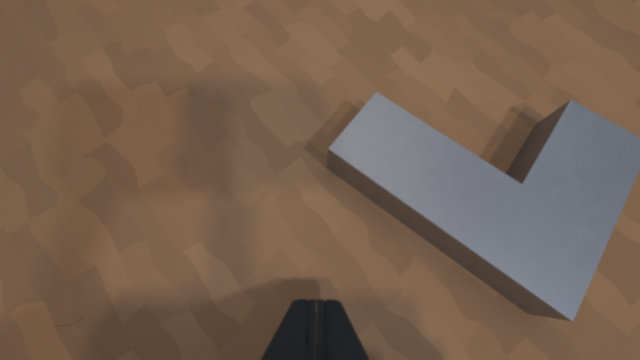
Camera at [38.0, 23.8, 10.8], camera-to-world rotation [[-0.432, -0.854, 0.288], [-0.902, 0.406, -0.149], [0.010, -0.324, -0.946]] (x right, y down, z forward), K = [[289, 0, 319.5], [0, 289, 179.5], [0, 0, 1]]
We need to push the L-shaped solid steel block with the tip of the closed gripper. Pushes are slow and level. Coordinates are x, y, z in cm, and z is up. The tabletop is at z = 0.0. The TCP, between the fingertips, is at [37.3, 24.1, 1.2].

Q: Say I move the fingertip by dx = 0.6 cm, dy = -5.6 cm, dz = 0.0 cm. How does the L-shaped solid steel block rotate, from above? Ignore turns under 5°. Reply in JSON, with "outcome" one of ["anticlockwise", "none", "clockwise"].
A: {"outcome": "none"}
